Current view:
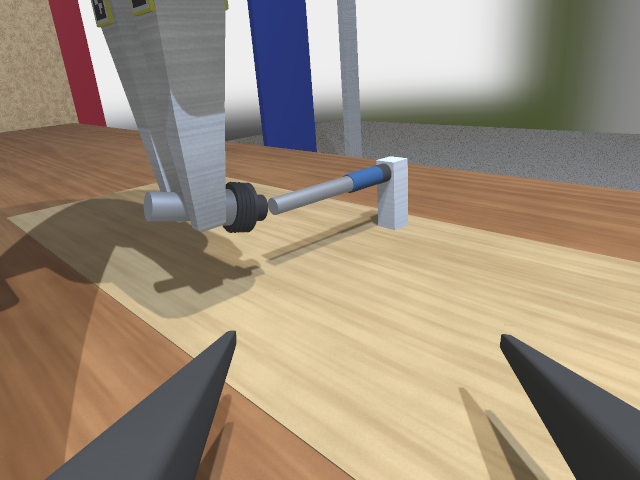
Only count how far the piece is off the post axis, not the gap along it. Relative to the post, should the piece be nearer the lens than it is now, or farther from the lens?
Farther
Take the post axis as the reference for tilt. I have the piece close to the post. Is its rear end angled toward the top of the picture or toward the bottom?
Top
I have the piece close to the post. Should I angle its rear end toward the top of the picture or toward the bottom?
Bottom
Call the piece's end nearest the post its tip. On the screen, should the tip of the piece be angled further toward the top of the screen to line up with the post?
Yes
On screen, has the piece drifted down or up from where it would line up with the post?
Up
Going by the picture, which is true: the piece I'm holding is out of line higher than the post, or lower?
higher
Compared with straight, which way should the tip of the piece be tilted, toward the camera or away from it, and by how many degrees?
Away from the camera, 2°
